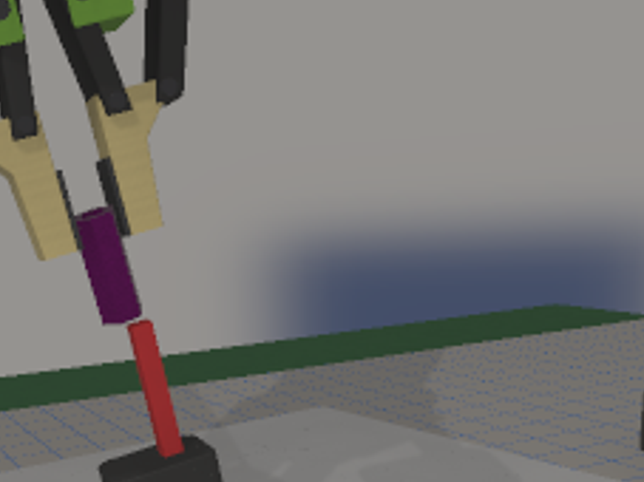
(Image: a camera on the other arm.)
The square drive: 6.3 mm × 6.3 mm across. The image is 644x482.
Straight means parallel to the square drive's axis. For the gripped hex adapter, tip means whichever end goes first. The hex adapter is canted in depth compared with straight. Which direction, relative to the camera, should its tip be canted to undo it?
Toward the camera
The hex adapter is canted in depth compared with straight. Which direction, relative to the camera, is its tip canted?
Away from the camera
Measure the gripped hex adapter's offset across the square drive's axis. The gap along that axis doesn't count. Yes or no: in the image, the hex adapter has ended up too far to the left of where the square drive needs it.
Yes
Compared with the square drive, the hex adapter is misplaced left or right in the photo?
Left
